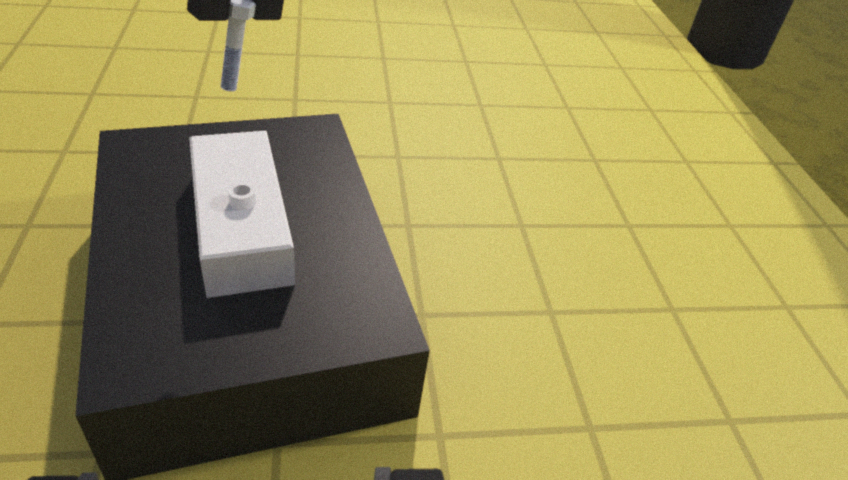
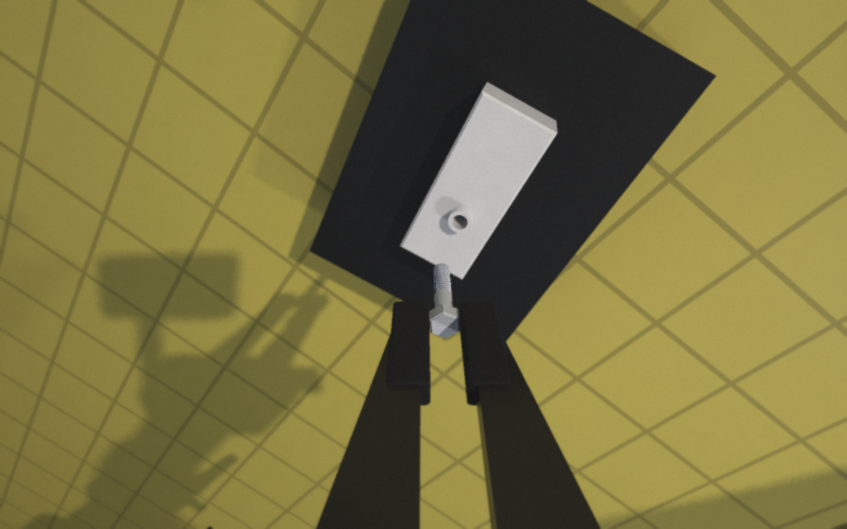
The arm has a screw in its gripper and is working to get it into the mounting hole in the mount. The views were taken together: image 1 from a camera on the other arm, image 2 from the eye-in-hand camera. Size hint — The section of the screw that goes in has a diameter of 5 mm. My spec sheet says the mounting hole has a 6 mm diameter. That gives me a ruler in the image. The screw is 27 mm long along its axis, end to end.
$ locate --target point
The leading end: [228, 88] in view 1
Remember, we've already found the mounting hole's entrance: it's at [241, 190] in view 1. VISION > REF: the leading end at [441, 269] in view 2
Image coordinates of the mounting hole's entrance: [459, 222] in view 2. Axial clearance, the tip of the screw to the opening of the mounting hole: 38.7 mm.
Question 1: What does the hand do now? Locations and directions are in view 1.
Swing the screw's rear end 12.0 deg to the left and 3.4 deg nearer to the camera, pivoting on its leading end. Move the screw 0.0007 m to the right and 0.0013 m nearer to the camera. Then guide it straight in.
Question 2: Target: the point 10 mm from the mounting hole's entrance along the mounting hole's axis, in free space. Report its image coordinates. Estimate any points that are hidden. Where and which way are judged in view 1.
[239, 166]
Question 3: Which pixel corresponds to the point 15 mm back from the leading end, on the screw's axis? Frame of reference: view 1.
[234, 41]
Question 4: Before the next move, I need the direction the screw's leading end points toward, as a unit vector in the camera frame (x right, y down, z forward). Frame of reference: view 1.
[-0.28, 0.78, 0.56]
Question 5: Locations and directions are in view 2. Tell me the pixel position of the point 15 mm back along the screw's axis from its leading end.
[443, 298]
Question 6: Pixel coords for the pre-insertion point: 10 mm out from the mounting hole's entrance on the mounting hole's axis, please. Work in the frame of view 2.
[455, 233]
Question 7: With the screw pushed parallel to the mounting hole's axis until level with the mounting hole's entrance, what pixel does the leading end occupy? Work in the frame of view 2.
[460, 218]
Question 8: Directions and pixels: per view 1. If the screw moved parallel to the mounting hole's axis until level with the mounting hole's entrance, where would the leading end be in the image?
[239, 187]
